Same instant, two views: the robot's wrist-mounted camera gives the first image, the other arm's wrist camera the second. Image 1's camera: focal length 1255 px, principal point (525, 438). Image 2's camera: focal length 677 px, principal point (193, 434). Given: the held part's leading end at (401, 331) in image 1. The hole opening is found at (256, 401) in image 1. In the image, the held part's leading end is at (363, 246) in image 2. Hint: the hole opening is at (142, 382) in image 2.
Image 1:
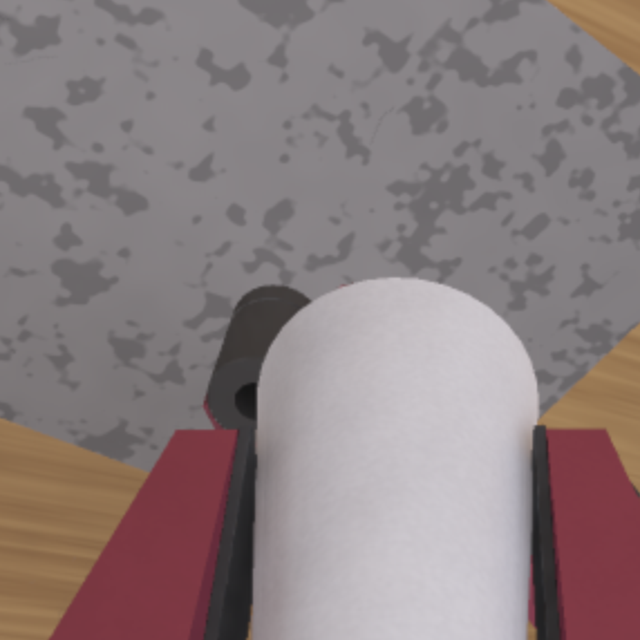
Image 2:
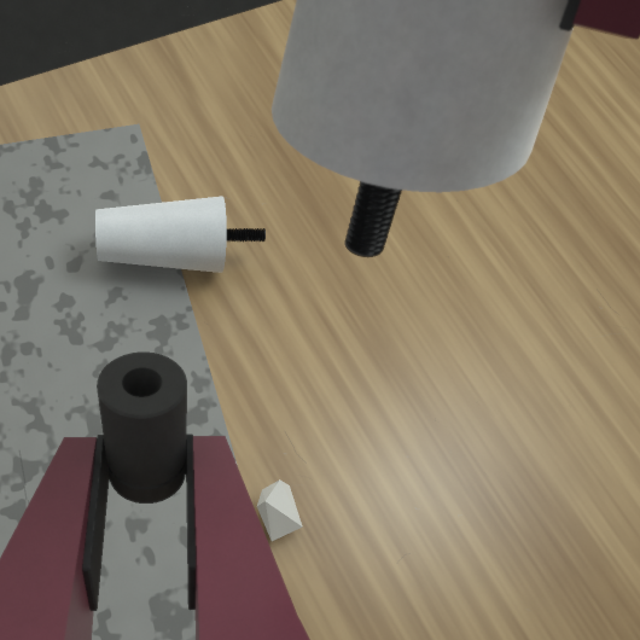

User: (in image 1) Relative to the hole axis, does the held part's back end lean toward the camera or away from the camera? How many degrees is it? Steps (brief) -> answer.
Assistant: Tip at (401, 331)
50 mm back along its center line: (393, 568)
If it were straight, that would be at (382, 571)
The difference has a component of 4.8 px toward the camera
At about 8.37 px/mm, that's 4.8 / 8.37 = 0.6 mm
Its back end leans asin(0.6 / 50) = 1° that way, so its tip points away from the camera
=> 1° toward
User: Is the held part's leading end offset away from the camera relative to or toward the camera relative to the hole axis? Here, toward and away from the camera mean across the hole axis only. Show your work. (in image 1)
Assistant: Image 1: tip at (401, 331), hole at (256, 401)
Image 2: tip at (363, 246), hole at (142, 382)
Let g be the gap along the axis, d the offset away from image 1's camera, and s the offset to the right in image 1
s ≈ 18.0 mm
In image 1 it looks -13.5 mm out along the axis: 0.52 g + 0.85 d - 0.07 s = -13.5
In image 2 it looks 18.3 mm out along the axis: 0.68 g - 0.44 d - 0.59 s = 18.3
Solving: g = 23.8 mm, d = -29.0 mm
=> Toward
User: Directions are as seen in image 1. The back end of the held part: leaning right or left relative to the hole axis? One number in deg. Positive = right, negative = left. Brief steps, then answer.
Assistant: Tip at (401, 331)
50 mm back along its center line: (393, 568)
If it were straight, that would be at (382, 571)
The difference has a component of 10.2 px right
At about 10.5 px/mm, that's 10.2 / 10.5 = 1.0 mm
Its back end leans asin(1.0 / 50) = 1° that way, so its tip points left
=> 1
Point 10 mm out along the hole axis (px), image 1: (247, 435)
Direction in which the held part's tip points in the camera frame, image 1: [-0.07, -0.52, 0.85]
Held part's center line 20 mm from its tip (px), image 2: (401, 112)
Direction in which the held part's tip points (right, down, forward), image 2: [-0.04, 0.62, 0.78]
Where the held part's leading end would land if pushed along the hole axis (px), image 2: (334, 359)
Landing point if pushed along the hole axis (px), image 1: (408, 257)
